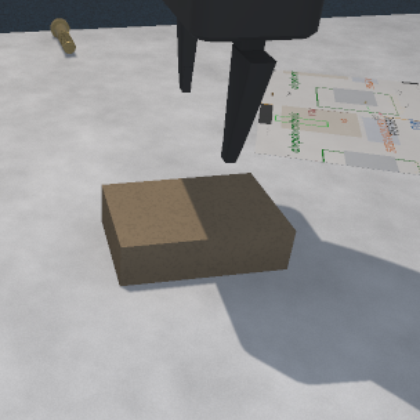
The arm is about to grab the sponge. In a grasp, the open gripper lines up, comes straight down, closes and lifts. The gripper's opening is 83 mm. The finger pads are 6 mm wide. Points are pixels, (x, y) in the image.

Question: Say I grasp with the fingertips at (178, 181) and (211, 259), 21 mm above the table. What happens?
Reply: It's held firmly, and lifts cleanly.
